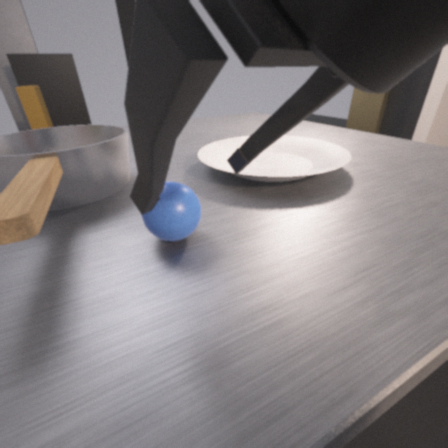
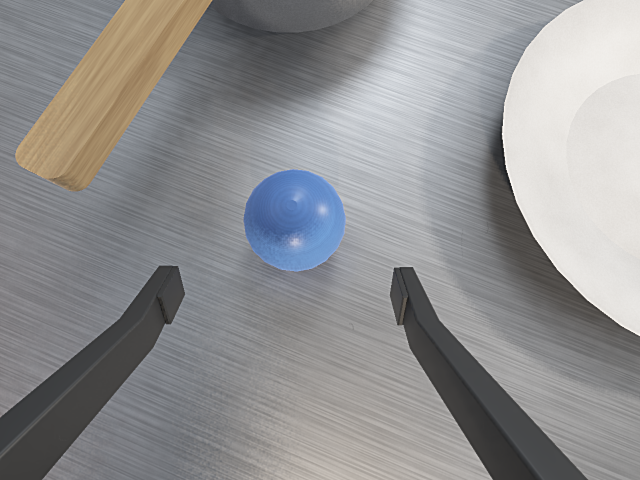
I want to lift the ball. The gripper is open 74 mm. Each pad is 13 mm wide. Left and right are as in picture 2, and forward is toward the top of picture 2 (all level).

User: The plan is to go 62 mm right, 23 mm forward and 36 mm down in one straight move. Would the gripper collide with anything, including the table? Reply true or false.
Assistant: true
